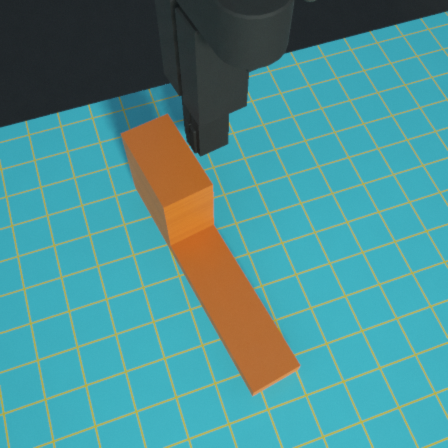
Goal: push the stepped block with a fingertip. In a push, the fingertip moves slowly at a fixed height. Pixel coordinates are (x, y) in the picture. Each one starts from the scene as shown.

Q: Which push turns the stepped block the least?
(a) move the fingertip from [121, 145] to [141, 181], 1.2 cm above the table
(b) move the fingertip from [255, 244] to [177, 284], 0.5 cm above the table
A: (a)

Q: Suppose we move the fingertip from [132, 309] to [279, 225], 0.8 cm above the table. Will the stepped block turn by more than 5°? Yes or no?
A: Yes

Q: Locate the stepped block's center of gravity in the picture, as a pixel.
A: [185, 215]

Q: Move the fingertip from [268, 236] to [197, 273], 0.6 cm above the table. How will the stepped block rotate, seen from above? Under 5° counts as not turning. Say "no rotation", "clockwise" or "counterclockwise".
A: clockwise

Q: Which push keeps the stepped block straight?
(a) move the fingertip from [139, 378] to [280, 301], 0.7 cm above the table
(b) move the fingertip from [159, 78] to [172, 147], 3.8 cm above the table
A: (b)

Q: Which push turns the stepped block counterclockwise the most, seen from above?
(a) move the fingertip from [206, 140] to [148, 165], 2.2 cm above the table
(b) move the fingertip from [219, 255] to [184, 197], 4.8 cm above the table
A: (a)
